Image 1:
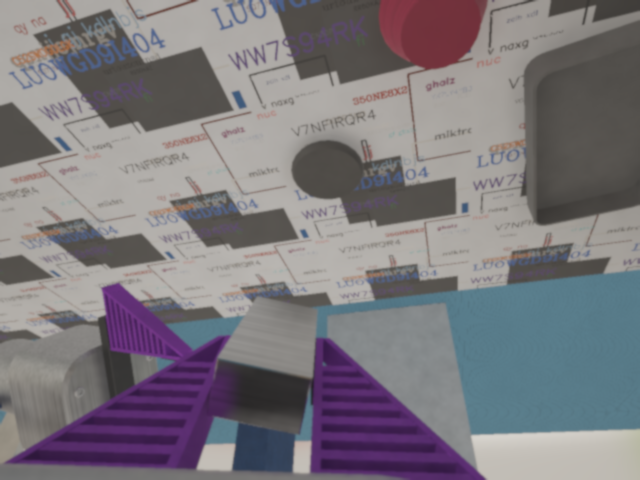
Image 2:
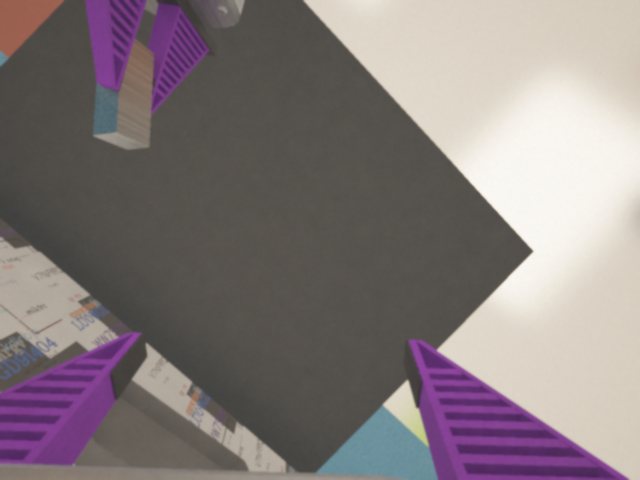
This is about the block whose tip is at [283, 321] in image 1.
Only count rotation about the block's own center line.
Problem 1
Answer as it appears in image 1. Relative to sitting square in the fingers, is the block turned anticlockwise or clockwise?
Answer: clockwise
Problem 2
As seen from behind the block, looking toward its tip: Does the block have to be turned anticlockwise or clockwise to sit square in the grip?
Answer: anticlockwise
